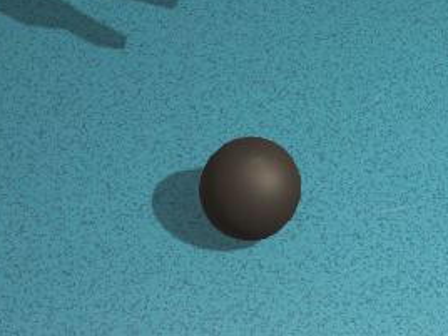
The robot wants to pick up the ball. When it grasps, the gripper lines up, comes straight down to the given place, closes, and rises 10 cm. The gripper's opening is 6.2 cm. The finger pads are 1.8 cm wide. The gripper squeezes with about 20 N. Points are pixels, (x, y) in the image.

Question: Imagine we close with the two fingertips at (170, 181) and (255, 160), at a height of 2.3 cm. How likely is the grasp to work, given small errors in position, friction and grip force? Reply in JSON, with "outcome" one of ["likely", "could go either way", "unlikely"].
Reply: {"outcome": "unlikely"}
